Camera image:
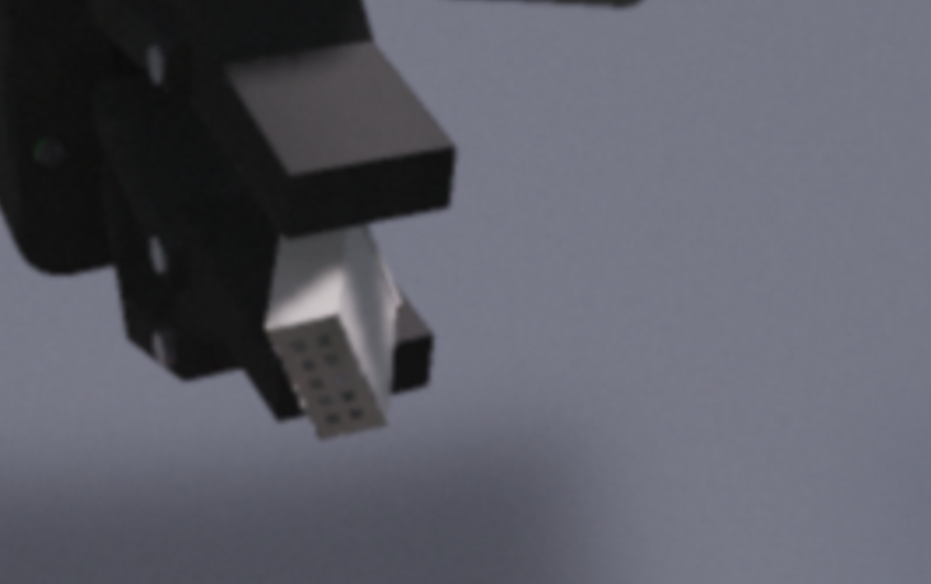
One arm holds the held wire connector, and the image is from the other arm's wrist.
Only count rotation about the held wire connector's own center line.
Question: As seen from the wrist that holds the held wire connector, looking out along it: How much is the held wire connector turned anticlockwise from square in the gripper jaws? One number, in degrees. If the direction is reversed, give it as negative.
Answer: -22.4

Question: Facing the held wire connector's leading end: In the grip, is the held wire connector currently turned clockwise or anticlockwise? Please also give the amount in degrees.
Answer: Anticlockwise, 22.4°

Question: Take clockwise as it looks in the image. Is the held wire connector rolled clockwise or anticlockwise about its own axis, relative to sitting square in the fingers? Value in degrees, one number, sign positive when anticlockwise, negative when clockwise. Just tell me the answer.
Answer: 22.4
